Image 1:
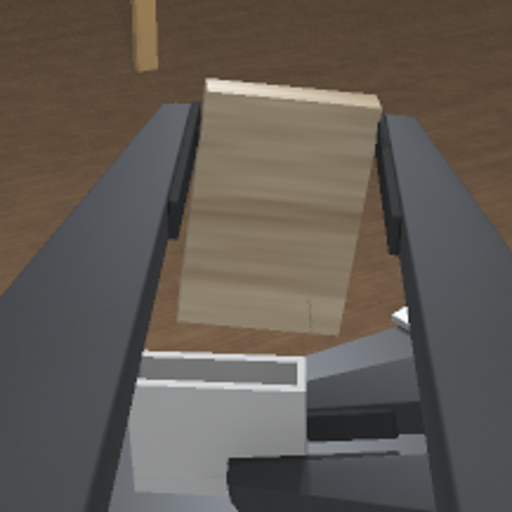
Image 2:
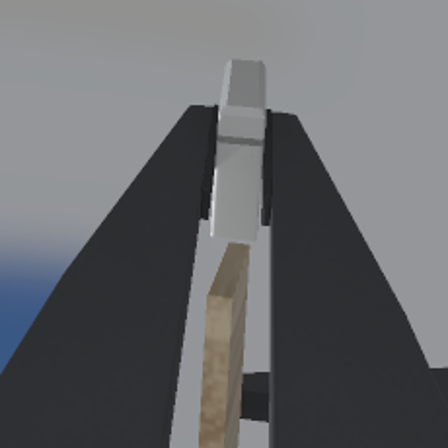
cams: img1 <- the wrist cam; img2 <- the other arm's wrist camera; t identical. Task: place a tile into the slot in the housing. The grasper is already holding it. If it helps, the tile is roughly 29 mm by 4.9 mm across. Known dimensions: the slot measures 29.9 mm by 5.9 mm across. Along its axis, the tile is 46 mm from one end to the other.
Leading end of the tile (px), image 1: (257, 320)
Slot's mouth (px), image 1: (216, 370)
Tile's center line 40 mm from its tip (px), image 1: (287, 125)
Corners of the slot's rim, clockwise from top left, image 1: (139, 356), (297, 362), (297, 385), (133, 378)
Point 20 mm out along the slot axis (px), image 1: (211, 278)
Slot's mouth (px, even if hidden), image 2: (236, 199)
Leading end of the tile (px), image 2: (230, 267)
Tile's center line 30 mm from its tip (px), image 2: (222, 408)
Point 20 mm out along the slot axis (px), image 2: (230, 284)
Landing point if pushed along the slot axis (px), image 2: (233, 217)
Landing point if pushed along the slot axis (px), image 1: (258, 371)

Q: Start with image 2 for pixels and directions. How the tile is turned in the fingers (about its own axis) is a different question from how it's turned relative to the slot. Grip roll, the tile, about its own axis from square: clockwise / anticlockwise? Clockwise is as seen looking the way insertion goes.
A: Anticlockwise

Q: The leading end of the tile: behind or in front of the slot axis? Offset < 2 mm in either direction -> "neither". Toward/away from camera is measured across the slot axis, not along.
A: In front

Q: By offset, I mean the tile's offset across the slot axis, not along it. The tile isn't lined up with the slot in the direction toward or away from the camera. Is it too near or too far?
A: Too near

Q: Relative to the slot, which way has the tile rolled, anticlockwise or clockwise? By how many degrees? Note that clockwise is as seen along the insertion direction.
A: Anticlockwise, 6.3 degrees

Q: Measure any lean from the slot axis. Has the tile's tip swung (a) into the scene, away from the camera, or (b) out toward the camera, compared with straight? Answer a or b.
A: a

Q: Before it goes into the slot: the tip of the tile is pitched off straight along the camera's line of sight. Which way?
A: Away from the lens

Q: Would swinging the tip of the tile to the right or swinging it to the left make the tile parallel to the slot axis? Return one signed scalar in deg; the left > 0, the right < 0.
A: -0.6

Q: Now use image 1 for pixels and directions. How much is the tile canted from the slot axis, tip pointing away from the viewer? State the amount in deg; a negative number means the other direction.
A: 1.6

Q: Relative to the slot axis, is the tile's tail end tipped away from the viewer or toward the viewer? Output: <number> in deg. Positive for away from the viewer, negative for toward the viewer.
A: -1.6
